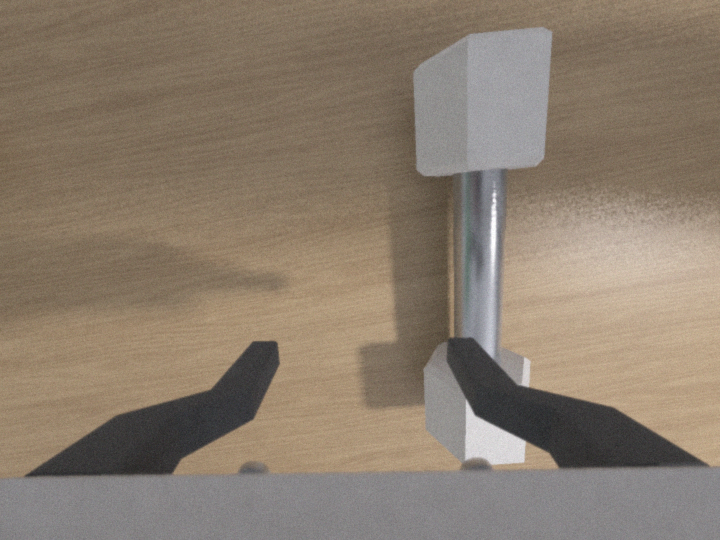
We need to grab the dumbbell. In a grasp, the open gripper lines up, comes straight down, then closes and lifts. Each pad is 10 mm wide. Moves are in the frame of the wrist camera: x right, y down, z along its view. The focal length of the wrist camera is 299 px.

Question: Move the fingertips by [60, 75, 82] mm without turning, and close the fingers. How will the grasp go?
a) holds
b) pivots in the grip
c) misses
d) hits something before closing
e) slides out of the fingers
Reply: c
